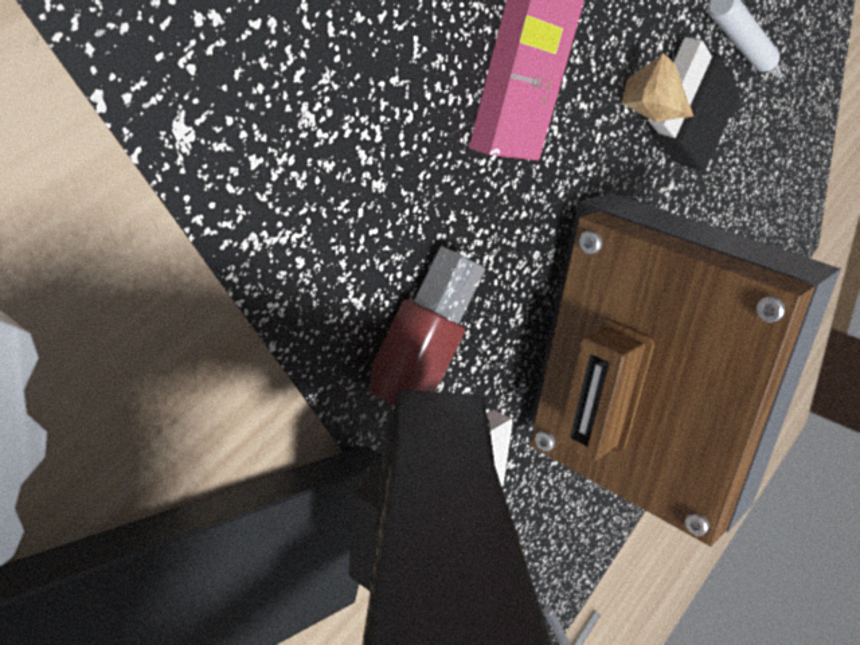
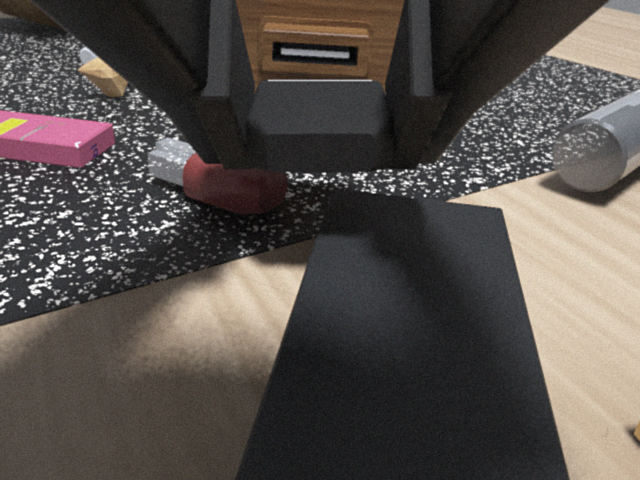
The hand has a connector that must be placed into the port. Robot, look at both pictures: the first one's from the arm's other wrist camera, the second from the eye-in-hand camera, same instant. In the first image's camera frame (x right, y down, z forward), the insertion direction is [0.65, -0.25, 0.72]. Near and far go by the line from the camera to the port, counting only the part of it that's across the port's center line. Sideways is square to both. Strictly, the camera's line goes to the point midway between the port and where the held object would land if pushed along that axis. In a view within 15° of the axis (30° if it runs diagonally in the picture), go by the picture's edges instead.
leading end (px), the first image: [496, 462]
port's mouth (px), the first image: [588, 401]
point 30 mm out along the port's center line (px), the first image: [528, 438]
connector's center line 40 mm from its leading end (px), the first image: [382, 534]
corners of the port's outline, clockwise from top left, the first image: [589, 353], [609, 362], [587, 447], [569, 437]
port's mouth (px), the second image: [315, 53]
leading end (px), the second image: [319, 91]
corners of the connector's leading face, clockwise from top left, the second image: [267, 79], [372, 79], [371, 102], [268, 102]
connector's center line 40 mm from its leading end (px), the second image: [320, 144]
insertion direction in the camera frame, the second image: [0.00, -0.49, 0.87]
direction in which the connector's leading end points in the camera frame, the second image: [0.00, -0.49, 0.87]
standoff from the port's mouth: 43.2 mm
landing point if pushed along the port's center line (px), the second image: [319, 54]
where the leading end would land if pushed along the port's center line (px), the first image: [587, 405]

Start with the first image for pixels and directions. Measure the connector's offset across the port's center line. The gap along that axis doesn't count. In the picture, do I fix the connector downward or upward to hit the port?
Fix it upward in the picture.

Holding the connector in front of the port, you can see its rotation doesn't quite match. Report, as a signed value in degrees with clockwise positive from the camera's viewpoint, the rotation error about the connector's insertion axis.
-3 degrees

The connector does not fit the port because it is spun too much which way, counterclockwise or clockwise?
counterclockwise

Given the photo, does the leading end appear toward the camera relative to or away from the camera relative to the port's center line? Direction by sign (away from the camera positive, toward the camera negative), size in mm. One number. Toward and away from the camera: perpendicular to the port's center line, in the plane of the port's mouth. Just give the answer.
1.3

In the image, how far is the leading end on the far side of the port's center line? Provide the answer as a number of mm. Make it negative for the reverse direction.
1.3

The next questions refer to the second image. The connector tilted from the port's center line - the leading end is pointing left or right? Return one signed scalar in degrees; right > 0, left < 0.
0
